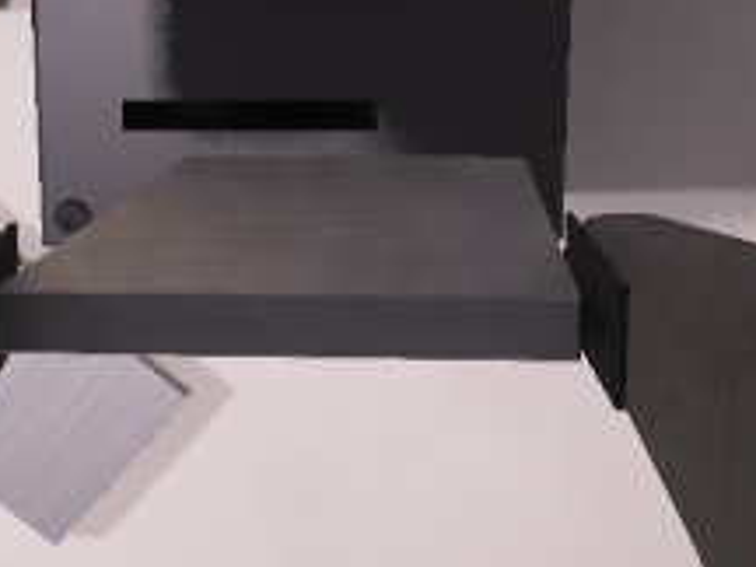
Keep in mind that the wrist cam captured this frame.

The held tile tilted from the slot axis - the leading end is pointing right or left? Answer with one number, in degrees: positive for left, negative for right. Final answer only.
-6.5
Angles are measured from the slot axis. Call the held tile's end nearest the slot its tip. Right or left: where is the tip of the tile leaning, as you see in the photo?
right
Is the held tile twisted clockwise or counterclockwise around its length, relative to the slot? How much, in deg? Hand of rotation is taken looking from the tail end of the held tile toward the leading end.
Counterclockwise, 0.6°
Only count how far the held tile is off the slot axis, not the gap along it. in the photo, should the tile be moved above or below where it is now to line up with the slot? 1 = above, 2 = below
2
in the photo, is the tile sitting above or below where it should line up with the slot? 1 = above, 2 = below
1
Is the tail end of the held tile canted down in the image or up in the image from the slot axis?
Up
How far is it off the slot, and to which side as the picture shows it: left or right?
14.5 mm to the right
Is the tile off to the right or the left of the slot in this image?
The right
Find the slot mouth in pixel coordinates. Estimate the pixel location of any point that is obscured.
(250, 115)
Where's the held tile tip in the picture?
(353, 174)
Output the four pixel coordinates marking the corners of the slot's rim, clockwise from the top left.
(122, 100), (377, 99), (377, 130), (123, 132)
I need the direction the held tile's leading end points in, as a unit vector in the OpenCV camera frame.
[0.09, -0.13, 0.99]
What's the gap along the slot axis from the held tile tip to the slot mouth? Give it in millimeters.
Unclear when looking along the axis: about 47 to 72 mm. A look from the side would help.
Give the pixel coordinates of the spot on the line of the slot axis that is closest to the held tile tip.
(238, 208)
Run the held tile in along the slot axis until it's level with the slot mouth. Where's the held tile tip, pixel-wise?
(336, 90)
